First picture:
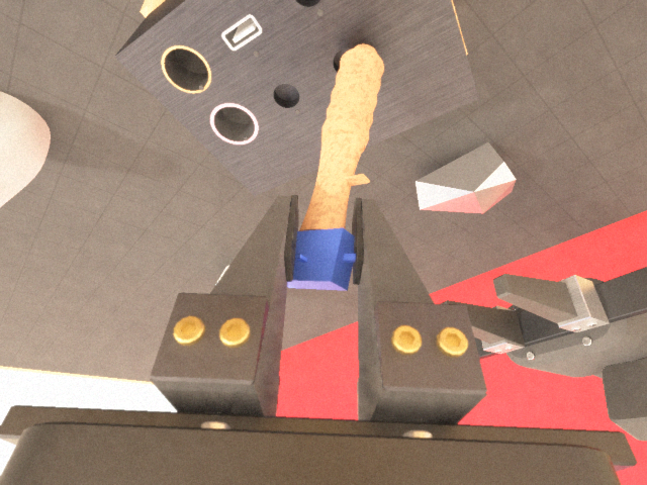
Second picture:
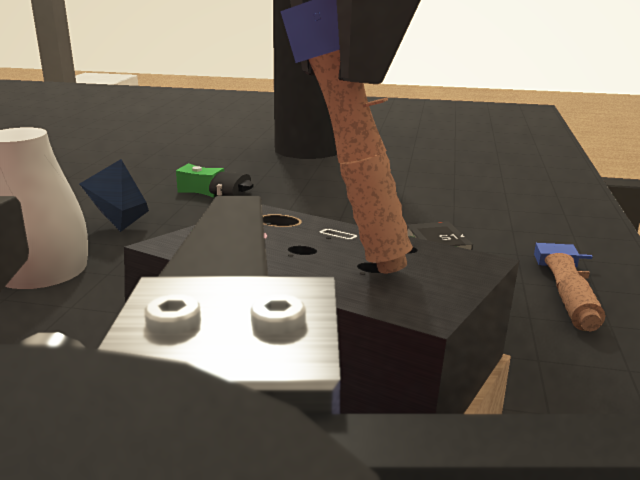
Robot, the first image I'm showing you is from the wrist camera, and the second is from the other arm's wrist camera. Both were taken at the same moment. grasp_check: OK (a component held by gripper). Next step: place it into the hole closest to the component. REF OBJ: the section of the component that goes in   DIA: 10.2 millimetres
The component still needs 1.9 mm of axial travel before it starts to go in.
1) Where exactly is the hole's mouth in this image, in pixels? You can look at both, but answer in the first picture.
(347, 62)
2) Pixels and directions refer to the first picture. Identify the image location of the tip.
(364, 55)
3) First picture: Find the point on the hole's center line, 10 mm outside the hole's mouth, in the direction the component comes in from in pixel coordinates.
(347, 76)
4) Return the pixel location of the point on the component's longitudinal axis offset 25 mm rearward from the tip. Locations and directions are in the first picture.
(351, 108)
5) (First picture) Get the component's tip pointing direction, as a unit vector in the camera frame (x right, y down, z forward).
[0.22, -0.92, 0.33]
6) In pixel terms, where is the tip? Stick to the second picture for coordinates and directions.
(393, 267)
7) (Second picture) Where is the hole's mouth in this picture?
(372, 267)
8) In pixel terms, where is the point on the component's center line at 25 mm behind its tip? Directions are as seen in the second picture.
(373, 198)
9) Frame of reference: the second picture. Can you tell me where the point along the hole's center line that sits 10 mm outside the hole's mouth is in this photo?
(375, 240)
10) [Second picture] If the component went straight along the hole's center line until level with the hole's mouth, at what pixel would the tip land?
(392, 272)
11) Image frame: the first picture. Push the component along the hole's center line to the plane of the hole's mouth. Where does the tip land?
(364, 52)
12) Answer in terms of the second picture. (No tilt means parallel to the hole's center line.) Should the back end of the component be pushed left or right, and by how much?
Right, 21°
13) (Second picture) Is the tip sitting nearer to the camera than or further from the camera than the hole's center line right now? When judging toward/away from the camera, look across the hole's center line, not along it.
Nearer
